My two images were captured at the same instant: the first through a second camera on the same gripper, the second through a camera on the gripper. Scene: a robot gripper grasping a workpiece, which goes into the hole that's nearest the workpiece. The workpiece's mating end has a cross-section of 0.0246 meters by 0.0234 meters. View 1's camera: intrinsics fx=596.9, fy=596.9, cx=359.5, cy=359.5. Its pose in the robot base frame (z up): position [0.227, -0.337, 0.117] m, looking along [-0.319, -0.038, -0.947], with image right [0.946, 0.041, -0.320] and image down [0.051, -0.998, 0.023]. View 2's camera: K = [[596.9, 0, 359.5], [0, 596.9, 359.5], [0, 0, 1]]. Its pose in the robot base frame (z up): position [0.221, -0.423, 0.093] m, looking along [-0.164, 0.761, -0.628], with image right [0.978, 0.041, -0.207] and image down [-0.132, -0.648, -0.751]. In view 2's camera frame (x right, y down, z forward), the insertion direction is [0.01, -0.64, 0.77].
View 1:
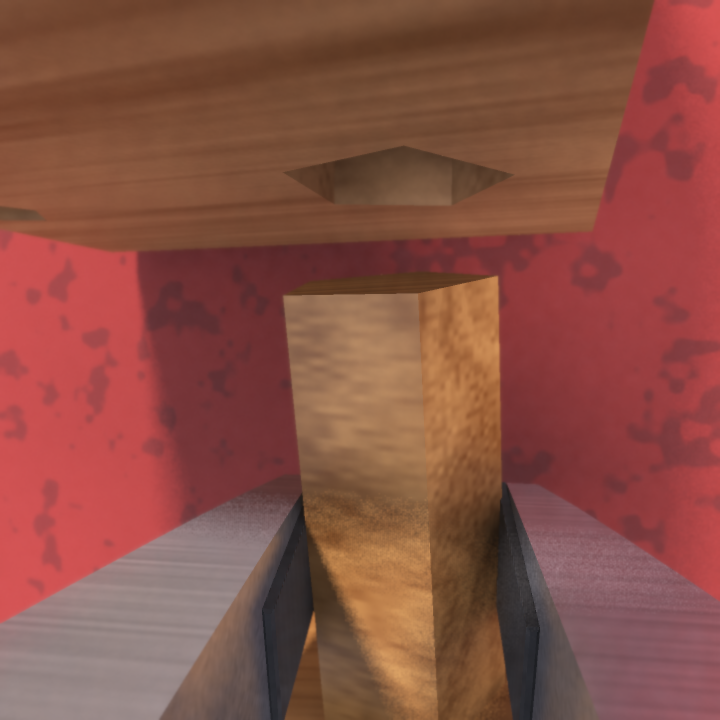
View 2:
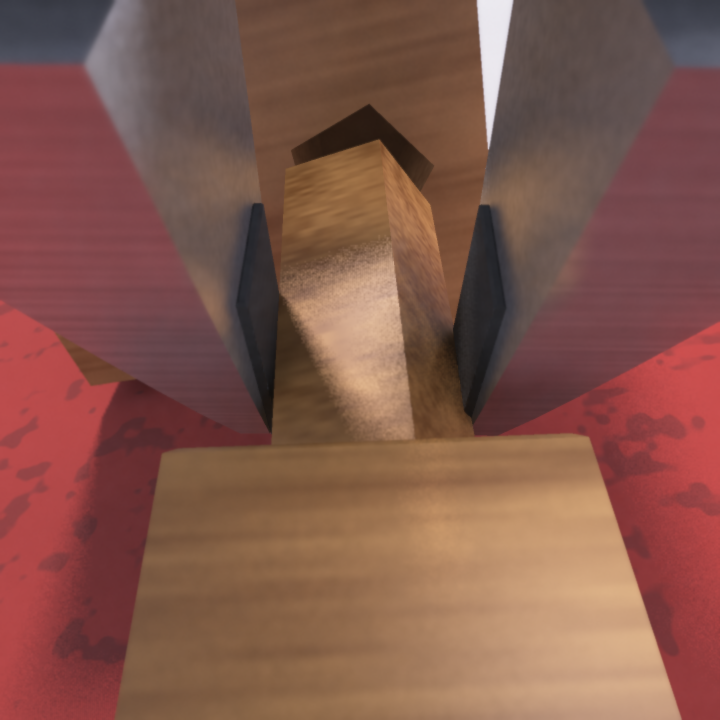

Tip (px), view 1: (385, 282)
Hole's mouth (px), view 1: (396, 183)
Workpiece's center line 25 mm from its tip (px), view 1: (397, 479)
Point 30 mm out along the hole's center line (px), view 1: (392, 438)
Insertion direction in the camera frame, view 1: [0.01, -1.00, -0.03]
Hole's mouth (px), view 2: (360, 180)
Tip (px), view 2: (352, 207)
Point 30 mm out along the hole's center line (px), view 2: (358, 266)
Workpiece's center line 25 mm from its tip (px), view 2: (360, 318)
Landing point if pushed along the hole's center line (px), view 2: (354, 178)
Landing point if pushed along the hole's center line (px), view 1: (386, 182)
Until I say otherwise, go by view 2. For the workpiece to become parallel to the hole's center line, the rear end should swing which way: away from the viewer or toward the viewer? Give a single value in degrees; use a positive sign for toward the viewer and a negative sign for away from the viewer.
12
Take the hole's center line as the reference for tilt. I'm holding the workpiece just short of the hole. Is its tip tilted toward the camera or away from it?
Toward the camera.
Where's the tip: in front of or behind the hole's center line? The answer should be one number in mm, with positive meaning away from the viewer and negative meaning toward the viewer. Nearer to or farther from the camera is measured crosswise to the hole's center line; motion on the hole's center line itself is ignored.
-0.3
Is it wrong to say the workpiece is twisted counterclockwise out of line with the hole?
Yes
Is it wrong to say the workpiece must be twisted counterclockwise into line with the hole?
No
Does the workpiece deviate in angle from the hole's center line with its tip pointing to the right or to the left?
Left
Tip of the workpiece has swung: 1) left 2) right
1
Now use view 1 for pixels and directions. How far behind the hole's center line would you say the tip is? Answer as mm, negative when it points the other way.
-0.3
